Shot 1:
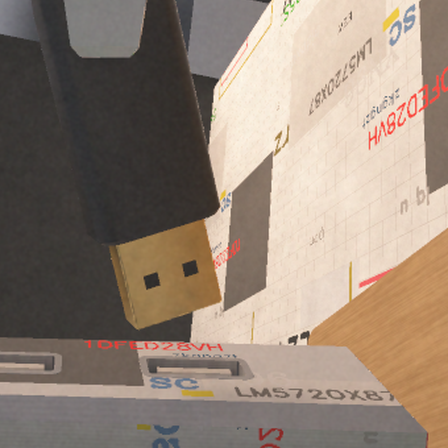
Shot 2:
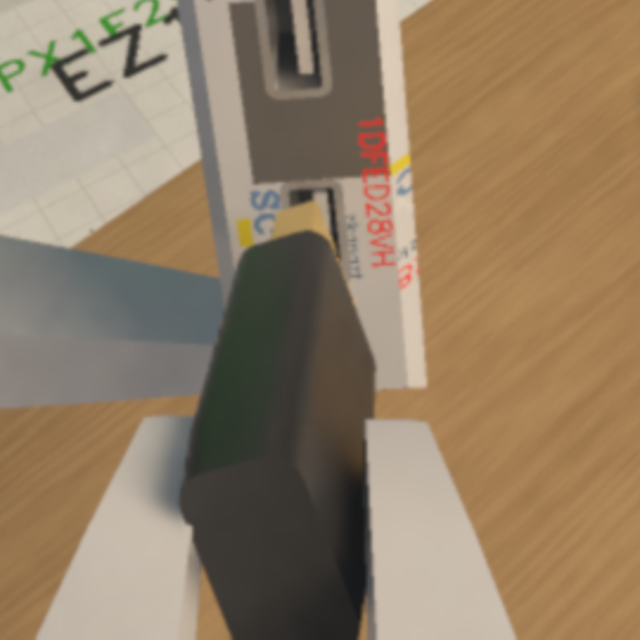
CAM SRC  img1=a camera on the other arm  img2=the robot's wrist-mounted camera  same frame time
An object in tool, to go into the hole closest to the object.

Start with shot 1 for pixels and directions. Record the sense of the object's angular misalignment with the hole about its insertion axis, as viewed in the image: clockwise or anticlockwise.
anticlockwise

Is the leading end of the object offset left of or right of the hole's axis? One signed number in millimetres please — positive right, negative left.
-2.9

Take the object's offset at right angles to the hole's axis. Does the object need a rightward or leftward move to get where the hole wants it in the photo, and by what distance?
Rightward, 2.9 mm

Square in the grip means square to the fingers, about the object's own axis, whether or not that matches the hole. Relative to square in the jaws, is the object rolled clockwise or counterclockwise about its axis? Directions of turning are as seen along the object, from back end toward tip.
counterclockwise

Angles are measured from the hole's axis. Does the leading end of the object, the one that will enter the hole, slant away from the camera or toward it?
away

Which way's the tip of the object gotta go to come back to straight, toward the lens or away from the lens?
Toward

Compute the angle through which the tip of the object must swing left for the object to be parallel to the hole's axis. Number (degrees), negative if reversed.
14

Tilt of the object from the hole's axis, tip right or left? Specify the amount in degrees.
right, 14°
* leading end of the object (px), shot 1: [174, 311]
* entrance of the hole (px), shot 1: [195, 367]
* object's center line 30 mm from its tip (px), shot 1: [121, 86]
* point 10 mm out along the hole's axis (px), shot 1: [197, 293]
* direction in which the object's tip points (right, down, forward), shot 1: [0.24, 0.96, 0.14]
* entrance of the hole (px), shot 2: [315, 234]
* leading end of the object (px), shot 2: [315, 258]
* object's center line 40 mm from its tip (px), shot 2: [279, 501]
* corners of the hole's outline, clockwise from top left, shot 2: [287, 189], [333, 186], [343, 278], [299, 281]
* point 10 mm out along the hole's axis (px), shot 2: [315, 297]
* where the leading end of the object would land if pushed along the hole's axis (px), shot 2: [316, 212]
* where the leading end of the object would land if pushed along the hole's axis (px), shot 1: [172, 365]
